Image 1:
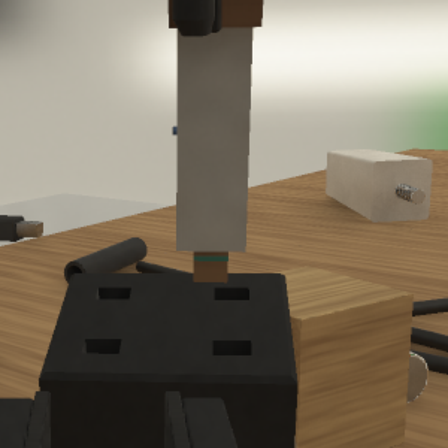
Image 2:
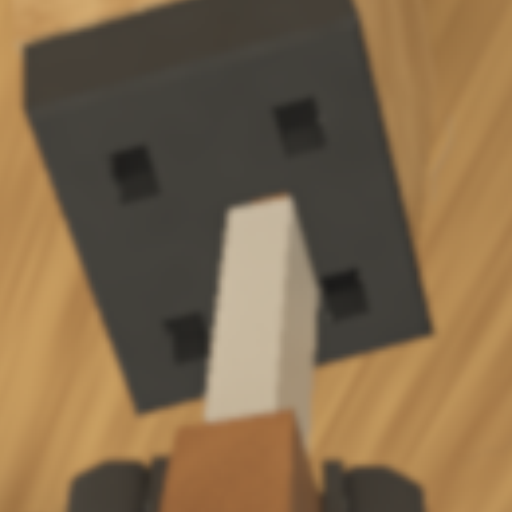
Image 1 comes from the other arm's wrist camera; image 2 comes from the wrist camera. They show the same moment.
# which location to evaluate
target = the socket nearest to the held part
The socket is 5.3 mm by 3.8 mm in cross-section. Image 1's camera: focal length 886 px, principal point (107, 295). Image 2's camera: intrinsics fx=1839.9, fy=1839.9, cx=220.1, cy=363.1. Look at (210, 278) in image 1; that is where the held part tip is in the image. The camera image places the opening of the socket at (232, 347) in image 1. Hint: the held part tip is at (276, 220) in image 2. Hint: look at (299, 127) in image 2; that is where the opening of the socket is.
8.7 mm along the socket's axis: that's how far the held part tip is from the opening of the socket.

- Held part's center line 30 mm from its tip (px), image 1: (214, 55)
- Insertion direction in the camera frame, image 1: [0.06, 0.87, 0.50]
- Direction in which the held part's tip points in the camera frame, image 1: [0.02, 0.94, 0.35]
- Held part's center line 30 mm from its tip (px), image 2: (257, 446)
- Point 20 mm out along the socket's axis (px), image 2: (334, 248)
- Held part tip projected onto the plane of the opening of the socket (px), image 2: (264, 169)
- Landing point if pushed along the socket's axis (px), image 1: (210, 332)
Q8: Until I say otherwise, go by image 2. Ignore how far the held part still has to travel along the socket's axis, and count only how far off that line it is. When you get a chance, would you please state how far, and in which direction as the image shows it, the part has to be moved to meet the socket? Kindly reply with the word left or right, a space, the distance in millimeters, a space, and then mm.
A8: right 3.9 mm
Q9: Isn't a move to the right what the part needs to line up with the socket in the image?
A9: Yes
